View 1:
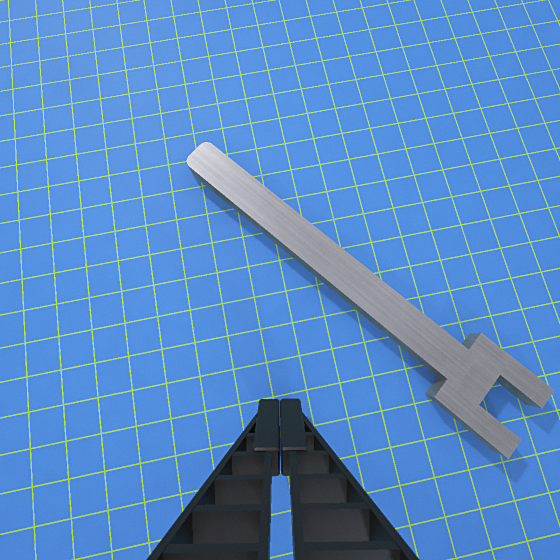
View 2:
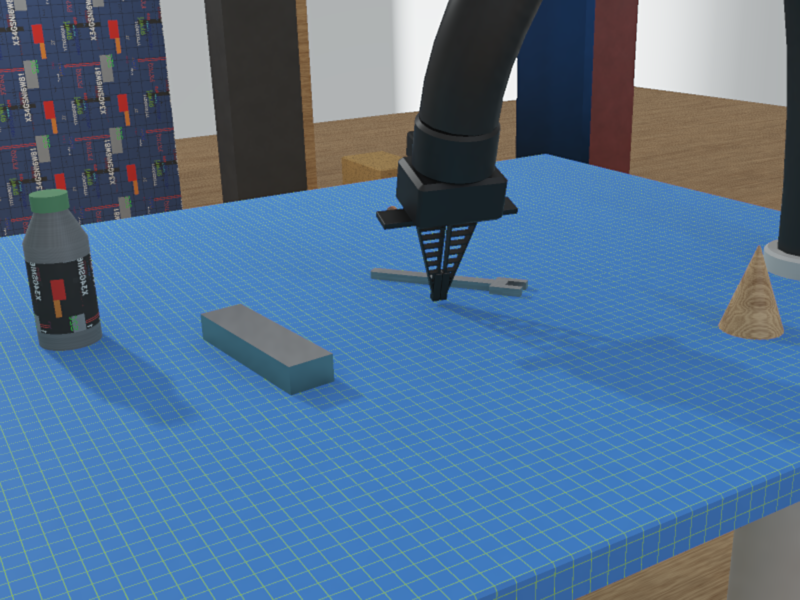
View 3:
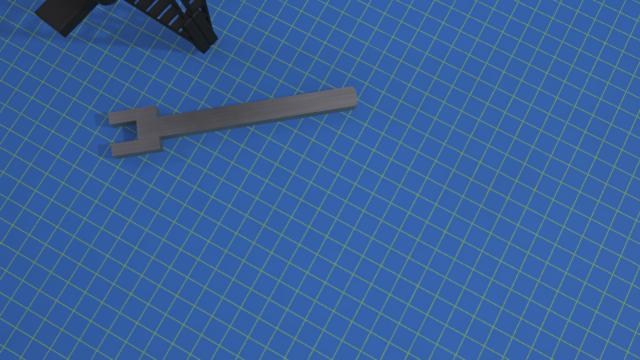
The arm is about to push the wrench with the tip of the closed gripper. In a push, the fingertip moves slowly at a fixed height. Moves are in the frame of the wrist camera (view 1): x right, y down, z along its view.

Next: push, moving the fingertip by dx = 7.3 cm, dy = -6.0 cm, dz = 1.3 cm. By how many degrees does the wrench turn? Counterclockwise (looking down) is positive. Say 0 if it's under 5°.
34
